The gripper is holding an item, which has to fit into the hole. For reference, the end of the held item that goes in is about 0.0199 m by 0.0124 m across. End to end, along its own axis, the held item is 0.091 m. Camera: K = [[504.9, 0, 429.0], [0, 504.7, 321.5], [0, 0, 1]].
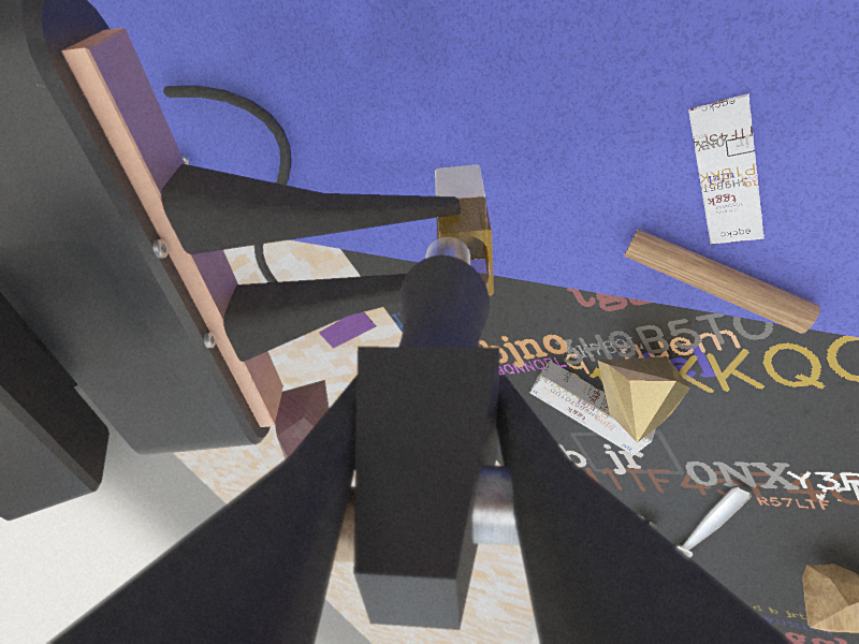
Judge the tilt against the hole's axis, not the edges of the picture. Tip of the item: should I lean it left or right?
Left.
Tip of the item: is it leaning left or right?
Right.
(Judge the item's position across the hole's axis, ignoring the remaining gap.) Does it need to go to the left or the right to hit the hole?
right
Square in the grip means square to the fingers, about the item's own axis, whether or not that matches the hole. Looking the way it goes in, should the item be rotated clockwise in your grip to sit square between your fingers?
Yes
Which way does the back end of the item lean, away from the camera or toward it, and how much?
Toward the camera, 3.5 degrees.
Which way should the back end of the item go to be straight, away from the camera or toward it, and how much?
Away from the camera, 3.5 degrees.
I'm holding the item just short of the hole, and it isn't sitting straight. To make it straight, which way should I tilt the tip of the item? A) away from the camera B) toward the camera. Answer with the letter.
B
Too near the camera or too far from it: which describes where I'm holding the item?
Too near the camera.
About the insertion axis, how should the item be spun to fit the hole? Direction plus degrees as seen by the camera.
CCW 1.8°
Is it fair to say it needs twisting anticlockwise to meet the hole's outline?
Yes
